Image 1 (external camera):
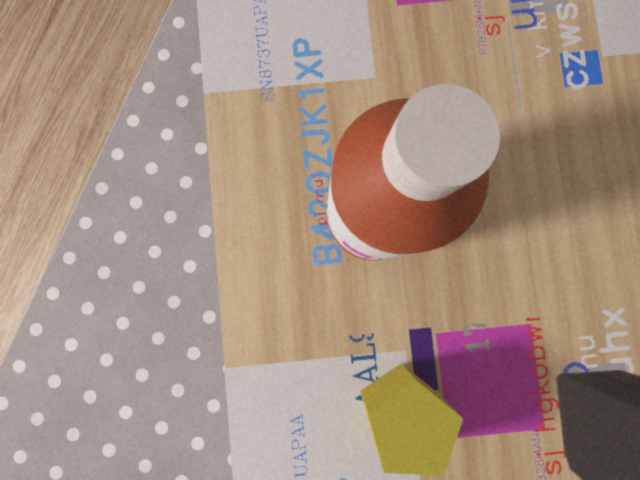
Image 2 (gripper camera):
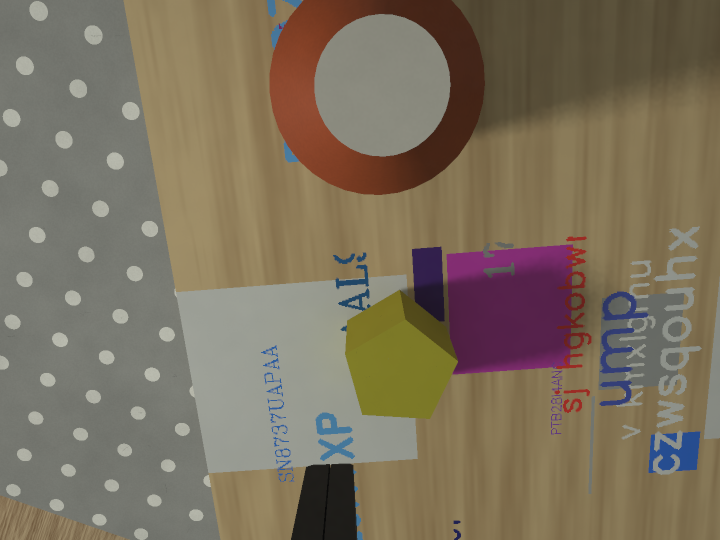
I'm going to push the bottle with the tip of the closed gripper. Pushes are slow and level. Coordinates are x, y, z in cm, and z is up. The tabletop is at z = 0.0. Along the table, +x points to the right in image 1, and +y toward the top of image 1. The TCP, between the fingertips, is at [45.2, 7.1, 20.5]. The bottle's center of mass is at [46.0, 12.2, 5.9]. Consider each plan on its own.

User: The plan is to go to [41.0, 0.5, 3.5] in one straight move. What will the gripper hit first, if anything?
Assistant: Nothing

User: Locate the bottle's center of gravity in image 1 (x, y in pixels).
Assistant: [390, 195]

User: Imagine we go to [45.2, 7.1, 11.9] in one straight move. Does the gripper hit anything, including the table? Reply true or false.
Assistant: false

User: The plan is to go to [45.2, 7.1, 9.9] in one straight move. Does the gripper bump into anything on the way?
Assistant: No.
